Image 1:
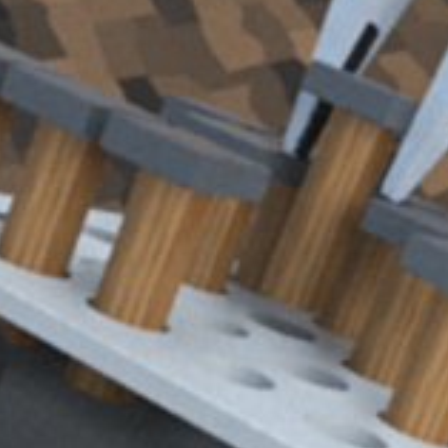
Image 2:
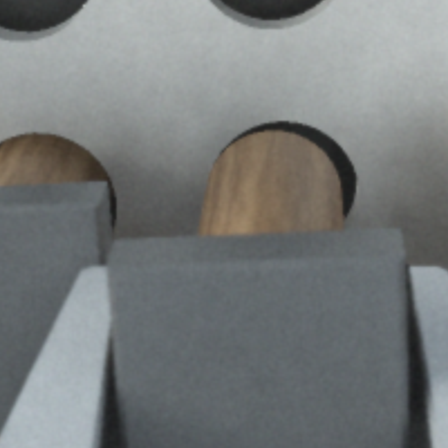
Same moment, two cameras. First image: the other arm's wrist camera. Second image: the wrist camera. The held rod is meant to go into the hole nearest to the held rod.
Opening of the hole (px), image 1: (282, 326)
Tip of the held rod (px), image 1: (291, 301)
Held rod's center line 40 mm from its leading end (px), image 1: (363, 126)
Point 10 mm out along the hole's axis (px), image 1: (299, 284)
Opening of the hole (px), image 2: (282, 195)
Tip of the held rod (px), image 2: (273, 196)
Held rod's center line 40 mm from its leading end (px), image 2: (264, 351)
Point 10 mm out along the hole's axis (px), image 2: (283, 225)
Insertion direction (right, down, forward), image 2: [0.01, -0.36, 0.93]
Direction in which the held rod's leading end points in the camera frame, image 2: [0.03, -0.37, 0.93]
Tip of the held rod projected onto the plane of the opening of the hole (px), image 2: (273, 179)
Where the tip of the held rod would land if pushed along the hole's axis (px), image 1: (281, 328)
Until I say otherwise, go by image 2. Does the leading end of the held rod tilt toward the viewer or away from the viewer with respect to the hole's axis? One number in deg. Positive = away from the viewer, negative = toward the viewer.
0
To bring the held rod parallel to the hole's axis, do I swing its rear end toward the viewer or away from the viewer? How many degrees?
0°
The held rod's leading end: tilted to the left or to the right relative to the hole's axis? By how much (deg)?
Right, 1°
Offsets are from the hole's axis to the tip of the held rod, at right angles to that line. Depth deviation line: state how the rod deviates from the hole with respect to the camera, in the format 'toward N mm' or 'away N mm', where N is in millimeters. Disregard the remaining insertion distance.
toward 1.8 mm
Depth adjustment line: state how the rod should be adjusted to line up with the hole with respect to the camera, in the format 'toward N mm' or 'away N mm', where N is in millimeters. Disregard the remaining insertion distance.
away 1.8 mm
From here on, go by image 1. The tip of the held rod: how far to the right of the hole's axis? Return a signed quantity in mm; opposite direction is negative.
-0.2
